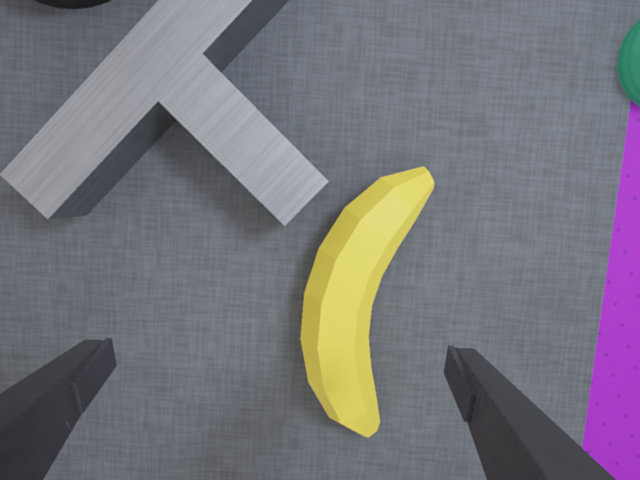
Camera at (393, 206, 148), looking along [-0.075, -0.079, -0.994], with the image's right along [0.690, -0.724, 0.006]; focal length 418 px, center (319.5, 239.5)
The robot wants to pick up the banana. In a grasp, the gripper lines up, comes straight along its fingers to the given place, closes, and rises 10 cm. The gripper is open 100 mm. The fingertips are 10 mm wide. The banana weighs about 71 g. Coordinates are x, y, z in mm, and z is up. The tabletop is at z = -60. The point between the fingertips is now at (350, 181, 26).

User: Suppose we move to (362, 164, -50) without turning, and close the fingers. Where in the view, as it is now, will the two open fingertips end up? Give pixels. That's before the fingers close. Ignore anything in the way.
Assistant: (234, 297) and (440, 302)

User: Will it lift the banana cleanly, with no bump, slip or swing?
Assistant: Yes.

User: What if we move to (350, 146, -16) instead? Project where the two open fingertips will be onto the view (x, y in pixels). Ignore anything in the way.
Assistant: (229, 369) and (473, 374)

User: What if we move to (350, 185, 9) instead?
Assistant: (129, 324) and (421, 330)

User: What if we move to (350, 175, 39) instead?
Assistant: (107, 381) and (473, 389)
